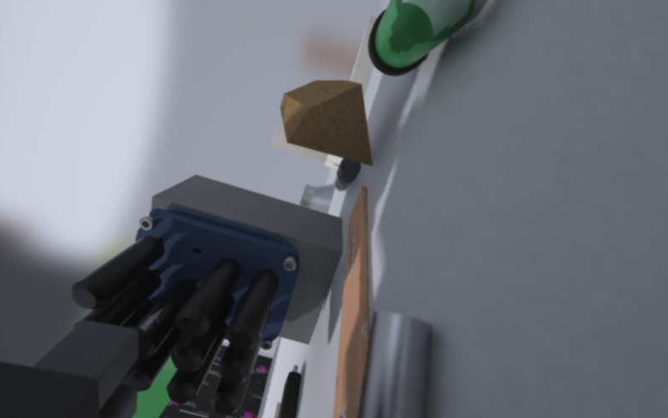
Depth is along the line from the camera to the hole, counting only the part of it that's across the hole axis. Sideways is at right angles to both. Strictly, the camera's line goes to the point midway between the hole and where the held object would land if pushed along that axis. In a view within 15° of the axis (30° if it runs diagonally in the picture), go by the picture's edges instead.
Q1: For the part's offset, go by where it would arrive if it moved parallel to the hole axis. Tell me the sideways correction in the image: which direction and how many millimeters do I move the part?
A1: Left, 5.6 mm
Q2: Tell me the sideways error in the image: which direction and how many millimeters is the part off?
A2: Right, 5.6 mm
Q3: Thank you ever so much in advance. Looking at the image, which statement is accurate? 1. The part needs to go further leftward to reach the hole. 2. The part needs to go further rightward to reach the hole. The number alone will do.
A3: 1
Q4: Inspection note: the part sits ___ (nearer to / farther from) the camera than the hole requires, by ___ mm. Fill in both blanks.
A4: Farther from, 4.5 mm
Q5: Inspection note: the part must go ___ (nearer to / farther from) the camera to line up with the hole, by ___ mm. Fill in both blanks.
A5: Nearer to, 4.5 mm
